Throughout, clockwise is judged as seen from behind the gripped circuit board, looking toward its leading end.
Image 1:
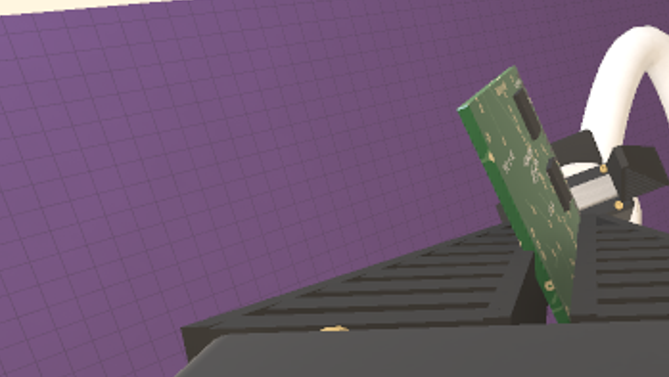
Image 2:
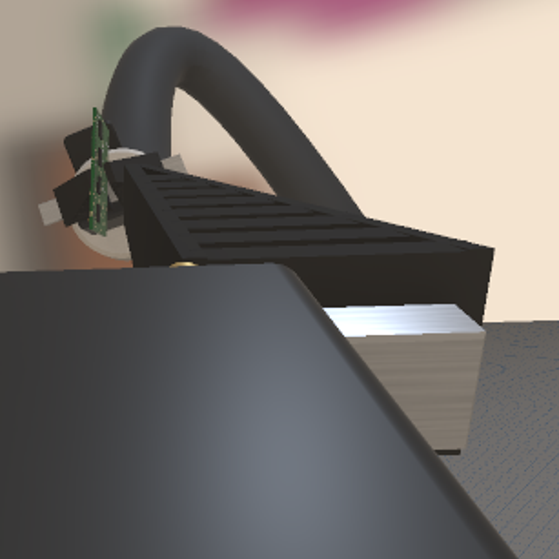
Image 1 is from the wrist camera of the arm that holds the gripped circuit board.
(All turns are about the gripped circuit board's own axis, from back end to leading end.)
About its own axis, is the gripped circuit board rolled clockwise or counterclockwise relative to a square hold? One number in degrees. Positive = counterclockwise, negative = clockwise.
21
